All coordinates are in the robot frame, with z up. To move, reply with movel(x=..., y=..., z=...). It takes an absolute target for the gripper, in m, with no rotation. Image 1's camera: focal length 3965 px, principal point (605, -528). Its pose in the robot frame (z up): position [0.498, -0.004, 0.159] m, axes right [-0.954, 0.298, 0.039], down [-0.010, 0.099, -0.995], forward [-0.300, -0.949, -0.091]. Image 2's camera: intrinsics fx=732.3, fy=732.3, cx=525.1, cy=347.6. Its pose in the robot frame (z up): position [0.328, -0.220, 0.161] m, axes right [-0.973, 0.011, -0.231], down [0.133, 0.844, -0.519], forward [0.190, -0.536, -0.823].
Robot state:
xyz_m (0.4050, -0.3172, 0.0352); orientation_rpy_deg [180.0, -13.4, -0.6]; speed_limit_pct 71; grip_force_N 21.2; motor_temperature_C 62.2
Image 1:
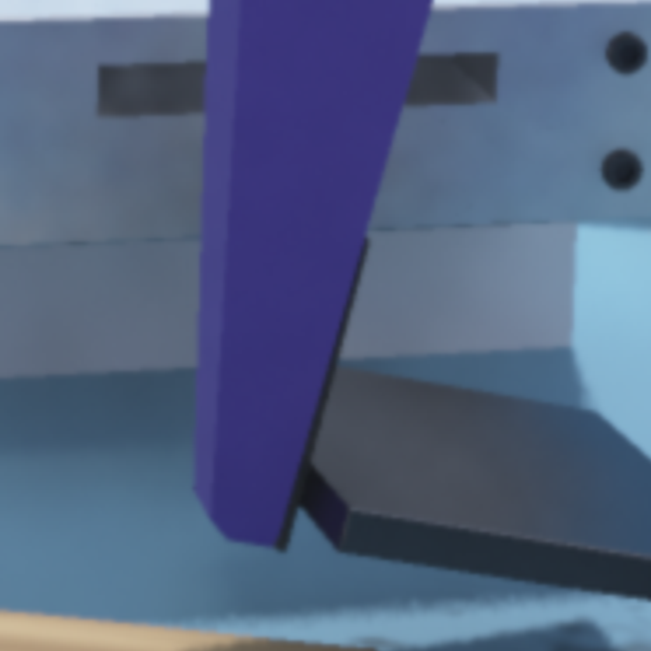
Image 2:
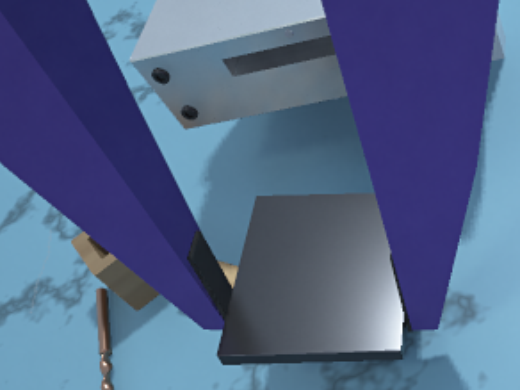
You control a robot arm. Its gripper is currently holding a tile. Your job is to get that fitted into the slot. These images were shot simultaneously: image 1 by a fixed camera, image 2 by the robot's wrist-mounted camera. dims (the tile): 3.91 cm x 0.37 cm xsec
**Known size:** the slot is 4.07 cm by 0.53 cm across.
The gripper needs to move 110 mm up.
movel(x=0.4050, y=-0.3172, z=0.1452)
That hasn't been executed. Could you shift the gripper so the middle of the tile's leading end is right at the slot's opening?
movel(x=0.4083, y=-0.3472, z=0.0575)
